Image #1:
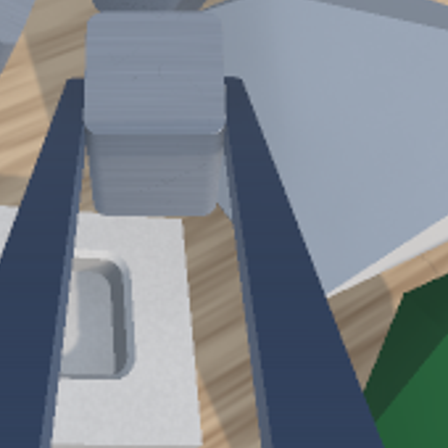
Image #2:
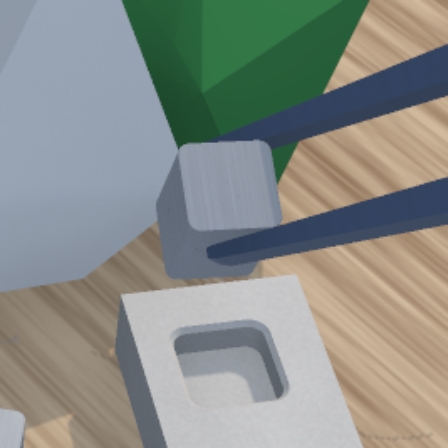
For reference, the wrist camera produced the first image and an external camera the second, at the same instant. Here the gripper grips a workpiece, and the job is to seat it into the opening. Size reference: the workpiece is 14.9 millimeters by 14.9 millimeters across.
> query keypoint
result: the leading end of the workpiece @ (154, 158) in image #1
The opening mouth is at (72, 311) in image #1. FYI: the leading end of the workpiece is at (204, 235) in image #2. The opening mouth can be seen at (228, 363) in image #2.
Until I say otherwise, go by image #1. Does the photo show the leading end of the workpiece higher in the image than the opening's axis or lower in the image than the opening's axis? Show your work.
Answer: Leading end at (154, 158), opening at (72, 311)
Gap along the axis ≈ 35.3 mm
Pushed straight in, it lands at (70, 259)
Its miss has a component of 52.0 px up in the image
Scale that way ≈ 6.8 px/mm
Offset = 52.0 / 6.8 = 7.6 mm
So: higher
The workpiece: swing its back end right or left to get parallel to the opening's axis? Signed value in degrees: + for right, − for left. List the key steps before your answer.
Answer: Leading end at (154, 158)
20 mm back along its center line: (154, 80)
If it were straight, that would be at (218, 81)
The difference has a component of 60.7 px left
At about 8.68 px/mm, that's 60.7 / 8.68 = 7.0 mm
Its back end leans asin(7.0 / 20) = 20° that way, so its leading end points right
So: 20
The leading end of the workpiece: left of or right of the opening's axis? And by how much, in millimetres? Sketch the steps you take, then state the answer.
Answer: Leading end at (154, 158), opening at (72, 311)
Gap along the axis ≈ 35.3 mm
Pushed straight in, it lands at (70, 259)
Its miss has a component of 3.1 px left
Scale that way ≈ 6.69 px/mm
Offset = 3.1 / 6.69 = 0.5 mm
So: 0.5 mm left
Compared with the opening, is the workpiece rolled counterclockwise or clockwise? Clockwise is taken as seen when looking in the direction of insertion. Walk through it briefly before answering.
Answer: Across its leading end, its midline runs from (94, 158) to (215, 158)
Matched to the opening, that would run from (94, 162) to (215, 154)
So it's rolled about 4° clockwise
So: clockwise
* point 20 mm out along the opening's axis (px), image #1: (117, 262)
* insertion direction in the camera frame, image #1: [-0.34, 0.56, 0.76]
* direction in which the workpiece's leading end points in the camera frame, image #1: [0.01, 0.57, 0.82]
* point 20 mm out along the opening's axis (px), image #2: (240, 290)
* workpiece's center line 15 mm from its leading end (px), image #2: (221, 202)
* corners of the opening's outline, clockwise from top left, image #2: (170, 332), (261, 321), (288, 395), (194, 406)
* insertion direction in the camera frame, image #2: [0.04, 0.74, 0.68]
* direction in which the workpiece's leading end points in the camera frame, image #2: [0.00, 0.45, 0.89]
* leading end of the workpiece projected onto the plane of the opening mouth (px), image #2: (185, 368)
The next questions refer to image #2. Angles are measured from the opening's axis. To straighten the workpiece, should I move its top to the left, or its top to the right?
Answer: Top to the left
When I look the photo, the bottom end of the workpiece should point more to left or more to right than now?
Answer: right
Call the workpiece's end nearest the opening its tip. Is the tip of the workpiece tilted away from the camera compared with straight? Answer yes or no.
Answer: yes
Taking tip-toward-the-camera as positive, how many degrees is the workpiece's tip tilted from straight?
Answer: -19 degrees
